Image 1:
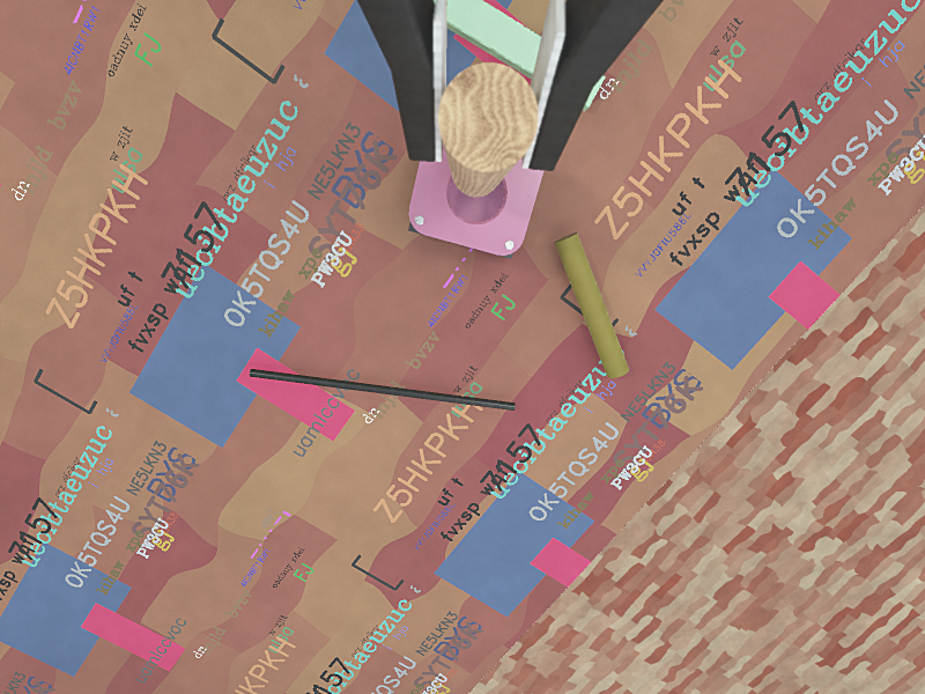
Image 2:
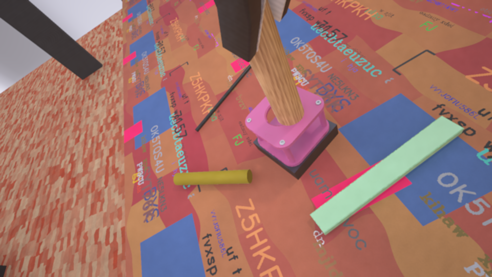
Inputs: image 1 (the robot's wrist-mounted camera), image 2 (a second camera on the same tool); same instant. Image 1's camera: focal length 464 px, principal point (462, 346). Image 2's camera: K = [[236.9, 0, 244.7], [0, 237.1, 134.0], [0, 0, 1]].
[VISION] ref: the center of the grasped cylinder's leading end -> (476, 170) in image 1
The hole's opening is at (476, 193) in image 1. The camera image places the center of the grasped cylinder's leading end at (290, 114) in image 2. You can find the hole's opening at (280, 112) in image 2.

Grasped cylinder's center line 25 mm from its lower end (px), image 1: (478, 163)
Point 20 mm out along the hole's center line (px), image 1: (478, 190)
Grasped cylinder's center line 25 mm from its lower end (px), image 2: (281, 92)
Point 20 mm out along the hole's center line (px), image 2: (272, 95)
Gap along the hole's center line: 0.3 mm
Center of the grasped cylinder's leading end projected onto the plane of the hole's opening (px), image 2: (290, 114)
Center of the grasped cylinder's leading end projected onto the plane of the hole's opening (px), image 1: (476, 171)

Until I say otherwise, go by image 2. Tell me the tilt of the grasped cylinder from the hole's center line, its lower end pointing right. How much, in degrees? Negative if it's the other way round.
-1

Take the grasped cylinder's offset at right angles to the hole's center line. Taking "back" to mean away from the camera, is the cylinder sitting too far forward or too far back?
too far forward

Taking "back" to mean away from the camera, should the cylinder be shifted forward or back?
back

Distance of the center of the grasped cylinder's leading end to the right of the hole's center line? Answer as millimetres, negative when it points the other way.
6.3

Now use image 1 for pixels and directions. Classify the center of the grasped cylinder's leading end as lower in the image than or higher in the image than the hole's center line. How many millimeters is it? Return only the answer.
8.9 mm higher

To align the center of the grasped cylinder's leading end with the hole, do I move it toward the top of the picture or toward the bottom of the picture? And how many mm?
8.9 mm down

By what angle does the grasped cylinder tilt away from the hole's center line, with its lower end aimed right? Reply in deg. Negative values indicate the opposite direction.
1
